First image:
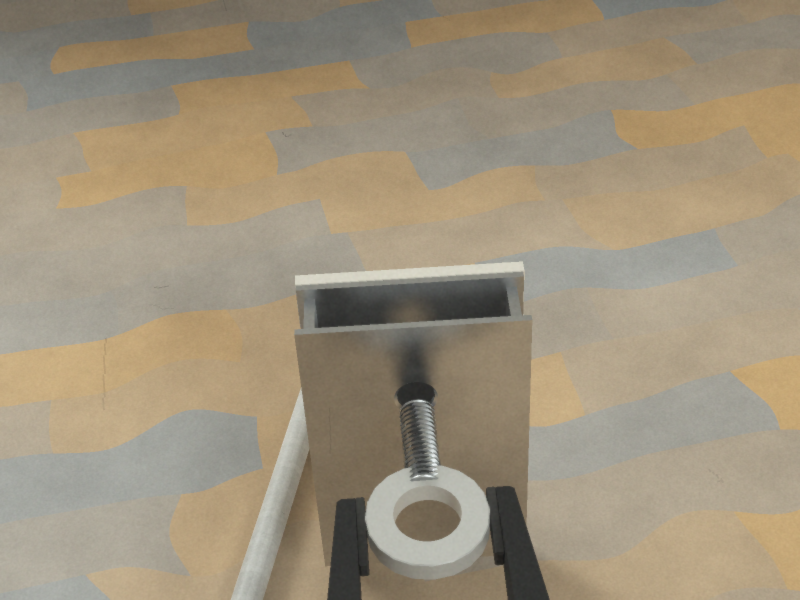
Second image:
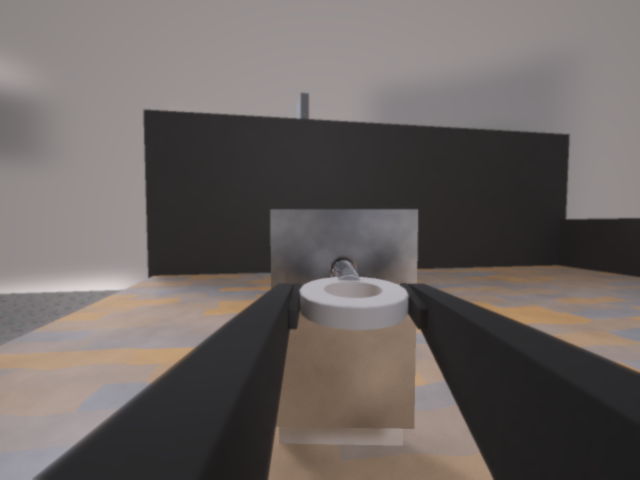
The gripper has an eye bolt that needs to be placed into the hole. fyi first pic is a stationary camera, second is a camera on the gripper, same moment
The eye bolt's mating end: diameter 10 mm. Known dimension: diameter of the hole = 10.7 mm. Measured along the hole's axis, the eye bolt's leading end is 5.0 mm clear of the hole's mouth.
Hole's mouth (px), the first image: [416, 398]
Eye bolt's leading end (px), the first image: [416, 410]
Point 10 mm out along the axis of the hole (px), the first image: [417, 423]
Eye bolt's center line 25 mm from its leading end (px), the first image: [423, 481]
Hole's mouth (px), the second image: [342, 269]
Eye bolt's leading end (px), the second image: [343, 271]
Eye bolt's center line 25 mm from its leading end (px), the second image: [348, 287]
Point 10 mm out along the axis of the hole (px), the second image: [344, 273]
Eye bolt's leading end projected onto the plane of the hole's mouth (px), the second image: [342, 269]
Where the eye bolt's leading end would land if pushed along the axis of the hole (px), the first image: [415, 398]
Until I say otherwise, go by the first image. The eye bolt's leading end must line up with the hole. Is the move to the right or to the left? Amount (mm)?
0.1 mm right
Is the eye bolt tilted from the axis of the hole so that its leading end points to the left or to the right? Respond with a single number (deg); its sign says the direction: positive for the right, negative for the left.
-1
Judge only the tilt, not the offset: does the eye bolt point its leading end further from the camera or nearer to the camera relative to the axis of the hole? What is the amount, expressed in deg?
4° nearer
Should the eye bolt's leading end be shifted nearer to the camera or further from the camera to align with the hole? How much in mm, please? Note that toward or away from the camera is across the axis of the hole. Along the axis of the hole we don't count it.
0.0 mm
